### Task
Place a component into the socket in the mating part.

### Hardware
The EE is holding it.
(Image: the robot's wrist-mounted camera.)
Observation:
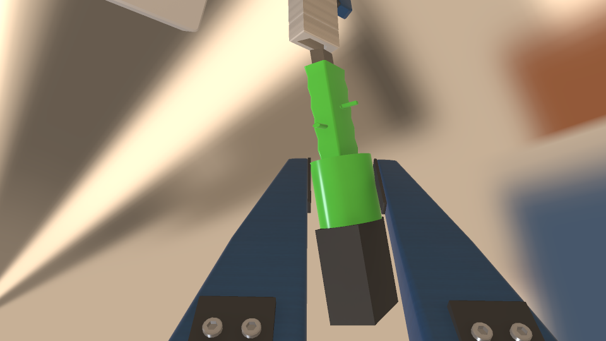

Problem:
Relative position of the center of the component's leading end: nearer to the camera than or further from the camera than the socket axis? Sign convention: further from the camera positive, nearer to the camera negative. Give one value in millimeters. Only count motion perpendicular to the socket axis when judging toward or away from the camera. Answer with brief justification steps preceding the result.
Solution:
Tip at (322, 52), socket at (314, 45)
Gap along the axis ≈ 1.7 mm
Pushed straight in, it lands at (322, 48)
Its miss has a component of 3.8 px further from the camera
Scale that way ≈ 1.59 px/mm
Offset = 3.8 / 1.59 = 2.4 mm
=> 2.4

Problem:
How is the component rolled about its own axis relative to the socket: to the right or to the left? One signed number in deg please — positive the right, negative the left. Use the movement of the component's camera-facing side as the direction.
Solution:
20

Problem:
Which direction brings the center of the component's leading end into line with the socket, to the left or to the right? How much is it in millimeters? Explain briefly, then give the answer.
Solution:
Tip at (322, 52), socket at (314, 45)
Gap along the axis ≈ 1.7 mm
Pushed straight in, it lands at (322, 48)
Its miss has a component of 7.4 px to the right
Scale that way ≈ 2.78 px/mm
Offset = 7.4 / 2.78 = 2.7 mm
=> left, 2.7 mm

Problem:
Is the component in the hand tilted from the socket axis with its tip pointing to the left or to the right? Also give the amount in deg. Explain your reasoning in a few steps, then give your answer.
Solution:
Tip at (322, 52)
50 mm back along its center line: (345, 188)
If it were straight, that would be at (328, 186)
The difference has a component of 17.5 px to the right
At about 2.95 px/mm, that's 17.5 / 2.95 = 5.9 mm
Its tail end leans asin(5.9 / 50) = 7° that way, so its tip points to the left
=> left, 7 deg

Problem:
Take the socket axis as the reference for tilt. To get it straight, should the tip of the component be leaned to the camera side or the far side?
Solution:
Lean it 13° to the far side.

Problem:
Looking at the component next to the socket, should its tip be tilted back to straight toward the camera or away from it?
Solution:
Its tip should be tilted back away from the camera.

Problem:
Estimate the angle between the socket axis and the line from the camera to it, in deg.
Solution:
56 deg

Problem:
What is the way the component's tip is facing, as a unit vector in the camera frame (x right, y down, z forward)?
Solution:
[-0.16, -0.98, 0.08]

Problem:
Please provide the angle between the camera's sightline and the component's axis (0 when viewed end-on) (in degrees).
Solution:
70 deg

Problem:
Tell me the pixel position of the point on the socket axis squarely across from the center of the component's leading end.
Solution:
(314, 49)
